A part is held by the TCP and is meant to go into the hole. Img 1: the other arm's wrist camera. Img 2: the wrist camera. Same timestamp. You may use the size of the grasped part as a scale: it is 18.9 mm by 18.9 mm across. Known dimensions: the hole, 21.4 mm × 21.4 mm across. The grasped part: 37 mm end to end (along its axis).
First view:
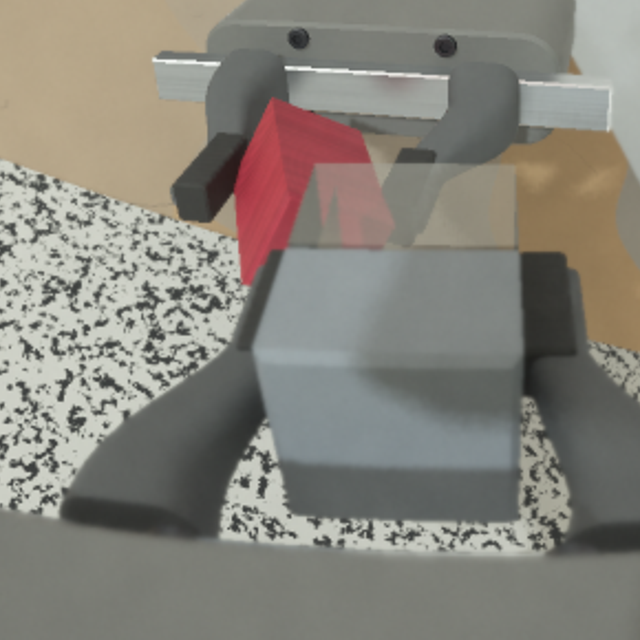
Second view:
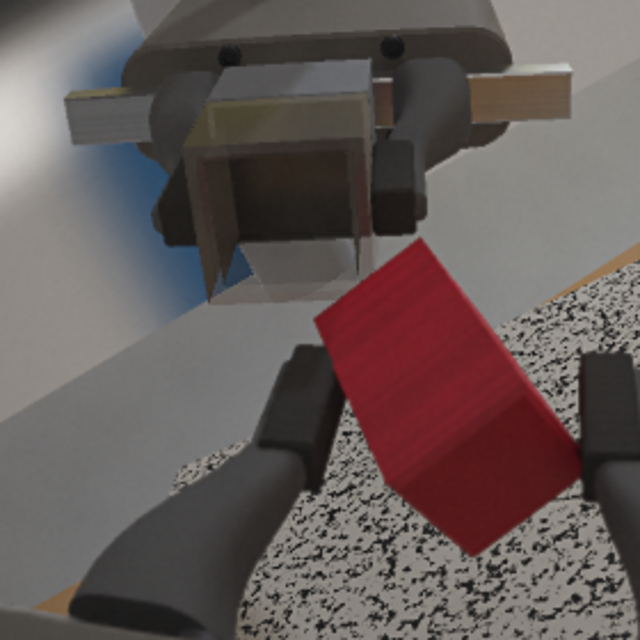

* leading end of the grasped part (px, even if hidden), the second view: x=400, y=316
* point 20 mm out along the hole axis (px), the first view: x=427, y=175

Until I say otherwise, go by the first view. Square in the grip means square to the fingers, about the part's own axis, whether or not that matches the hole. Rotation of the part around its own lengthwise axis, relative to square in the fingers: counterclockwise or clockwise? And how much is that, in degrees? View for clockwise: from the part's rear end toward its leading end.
counterclockwise, 30°
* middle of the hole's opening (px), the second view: x=281, y=225
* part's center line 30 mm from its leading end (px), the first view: x=299, y=169
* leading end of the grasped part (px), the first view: x=318, y=258
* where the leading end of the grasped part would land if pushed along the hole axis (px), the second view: x=399, y=278
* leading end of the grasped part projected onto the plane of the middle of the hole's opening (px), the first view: x=306, y=300
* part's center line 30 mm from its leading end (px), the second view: x=477, y=445

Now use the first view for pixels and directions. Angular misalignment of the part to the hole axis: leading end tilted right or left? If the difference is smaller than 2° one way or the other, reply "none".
right

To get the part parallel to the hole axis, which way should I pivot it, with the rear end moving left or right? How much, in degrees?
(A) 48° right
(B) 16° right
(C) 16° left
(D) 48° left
B

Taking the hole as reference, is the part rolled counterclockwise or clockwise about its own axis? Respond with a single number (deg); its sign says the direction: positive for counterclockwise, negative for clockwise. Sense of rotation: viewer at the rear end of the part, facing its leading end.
30

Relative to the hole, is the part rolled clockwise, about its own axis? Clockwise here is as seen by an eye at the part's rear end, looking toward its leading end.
no

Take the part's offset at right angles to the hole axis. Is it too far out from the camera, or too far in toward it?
Too far out from the camera, 14 mm.

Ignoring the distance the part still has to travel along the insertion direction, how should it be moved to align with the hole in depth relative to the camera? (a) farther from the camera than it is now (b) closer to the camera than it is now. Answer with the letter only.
b

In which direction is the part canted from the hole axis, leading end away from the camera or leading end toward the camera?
toward

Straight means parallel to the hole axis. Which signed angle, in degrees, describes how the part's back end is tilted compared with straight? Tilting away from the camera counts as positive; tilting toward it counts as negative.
+5°
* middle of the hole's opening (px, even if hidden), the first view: x=418, y=246
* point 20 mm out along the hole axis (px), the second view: x=265, y=296
